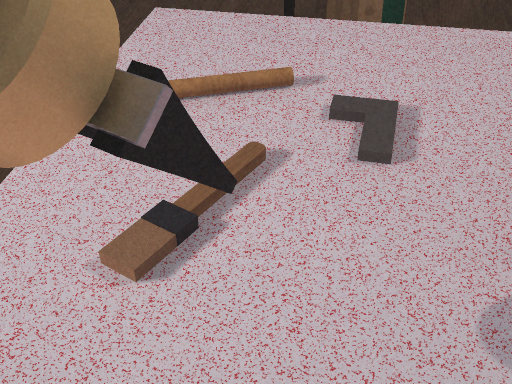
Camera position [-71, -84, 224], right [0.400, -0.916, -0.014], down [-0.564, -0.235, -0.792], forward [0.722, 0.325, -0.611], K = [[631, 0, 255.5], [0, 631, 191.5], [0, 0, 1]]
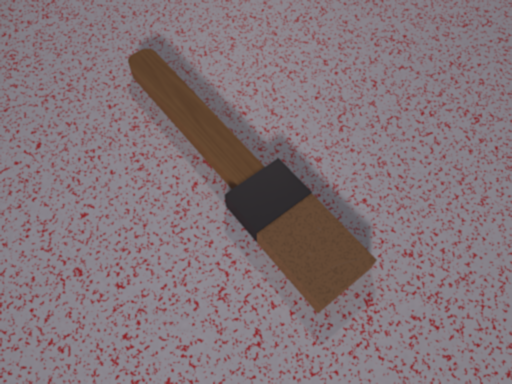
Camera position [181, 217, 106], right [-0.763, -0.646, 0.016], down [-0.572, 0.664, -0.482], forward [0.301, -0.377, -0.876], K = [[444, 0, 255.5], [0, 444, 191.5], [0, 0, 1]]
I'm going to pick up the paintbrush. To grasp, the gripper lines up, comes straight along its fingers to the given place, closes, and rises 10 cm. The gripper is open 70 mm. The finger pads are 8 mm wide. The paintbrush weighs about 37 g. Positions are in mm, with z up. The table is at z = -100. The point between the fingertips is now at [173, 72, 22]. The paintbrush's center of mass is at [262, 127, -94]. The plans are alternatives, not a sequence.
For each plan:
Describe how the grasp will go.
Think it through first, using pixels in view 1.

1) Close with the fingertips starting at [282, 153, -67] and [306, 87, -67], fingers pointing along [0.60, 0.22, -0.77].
Open fingertips: [166, 161] and [253, 163]
Their height above the table: 33 mm
Way in: clear.
Between the pads: nothing. They close 24 mm short of it.
Answer: The fingers miss it, and close on air.

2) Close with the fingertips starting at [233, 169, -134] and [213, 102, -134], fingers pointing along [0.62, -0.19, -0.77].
Open fingertips: [128, 255] and [188, 295]
Their height above the table: -34 mm
Way in: a finger hits the table at [154, 290].
Answer: A finger hits the table on the way in.

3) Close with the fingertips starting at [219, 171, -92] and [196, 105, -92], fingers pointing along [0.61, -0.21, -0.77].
Open fingertips: [108, 227] and [168, 270]
Their height above the table: 8 mm
Way in: clear.
The fingers overlap it by 9 mm from their tips.
Width at the pads: 36 mm
Once gripped, the pads press on it about 10° from head-on.
Weight: about 37 g
Center of mass: [186, 209]
The pads can hold that.
Answer: It's held firmly, and lifts cleanly.

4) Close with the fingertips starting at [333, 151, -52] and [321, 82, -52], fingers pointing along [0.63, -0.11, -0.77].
Open fingertips: [197, 115] and [266, 139]
Their height above the table: 48 mm
Way in: clear.
Between the pads: nothing. They close 44 mm short of it.
Answer: The fingers miss it, and close on air.
